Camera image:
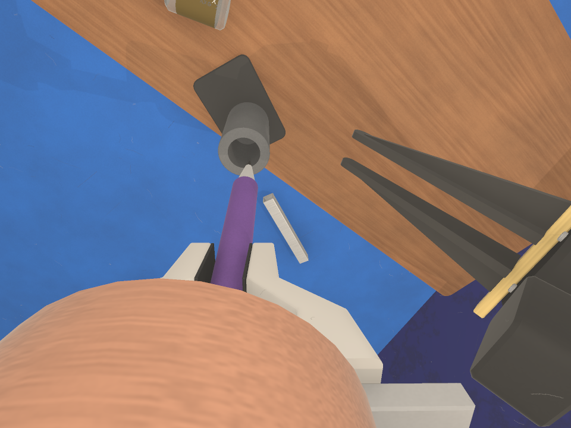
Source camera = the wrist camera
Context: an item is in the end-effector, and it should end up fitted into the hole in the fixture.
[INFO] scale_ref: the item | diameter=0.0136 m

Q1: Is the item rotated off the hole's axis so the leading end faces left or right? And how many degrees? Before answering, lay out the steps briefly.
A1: Leading end at [249, 161]
50 mm back along its center line: [241, 209]
If it were straight, that would be at [245, 205]
The difference has a component of 3.1 px left
At about 2.1 px/mm, that's 3.1 / 2.1 = 1.5 mm
Its tail end leans asin(1.5 / 50) = 2° that way, so its leading end points right
Final answer: Right, 2°
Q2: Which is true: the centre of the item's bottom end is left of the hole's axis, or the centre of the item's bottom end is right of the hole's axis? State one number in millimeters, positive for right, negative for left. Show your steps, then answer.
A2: Leading end at [249, 161], hole at [244, 153]
Gap along the axis ≈ 7.2 mm
Pushed straight in, it lands at [250, 156]
Its miss has a component of 6.3 px right
Scale that way ≈ 1.61 px/mm
Offset = 6.3 / 1.61 = 3.9 mm
Final answer: 3.9
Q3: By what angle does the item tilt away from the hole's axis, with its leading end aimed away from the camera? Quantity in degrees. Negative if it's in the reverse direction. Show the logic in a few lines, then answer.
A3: If it were straight, the item would be seen about 25° from end-on
It's seen about 28° from end-on
Its tail end leans 28 - 25 = 3° away from the camera, so its leading end points towards the camera
Final answer: -3
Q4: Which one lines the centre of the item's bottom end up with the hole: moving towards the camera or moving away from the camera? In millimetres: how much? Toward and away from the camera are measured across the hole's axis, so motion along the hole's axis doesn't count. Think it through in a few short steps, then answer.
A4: Leading end at [249, 161], hole at [244, 153]
Gap along the axis ≈ 7.2 mm
Pushed straight in, it lands at [250, 156]
Its miss has a component of 2.7 px away from the camera
Scale that way ≈ 1.48 px/mm
Offset = 2.7 / 1.48 = 1.8 mm
Final answer: Towards, 1.8 mm
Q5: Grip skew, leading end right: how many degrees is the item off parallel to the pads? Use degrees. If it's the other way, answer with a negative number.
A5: 0
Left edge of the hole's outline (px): [227, 150]
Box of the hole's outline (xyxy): [227, 137, 260, 167]
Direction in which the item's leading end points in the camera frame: [-0.01, -0.60, 0.80]
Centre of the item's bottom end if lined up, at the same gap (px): [243, 158]
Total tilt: 3°
